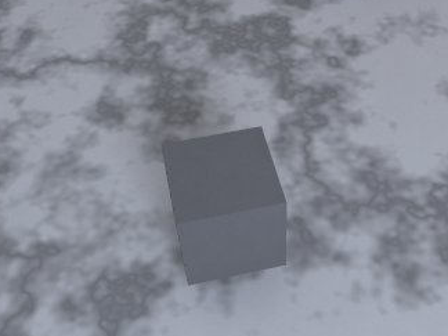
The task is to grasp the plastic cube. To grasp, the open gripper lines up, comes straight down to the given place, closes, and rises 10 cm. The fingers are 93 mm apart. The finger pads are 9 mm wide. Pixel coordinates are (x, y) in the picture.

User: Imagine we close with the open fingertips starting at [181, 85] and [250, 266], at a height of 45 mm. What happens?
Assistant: The fingers miss it, and close on air.
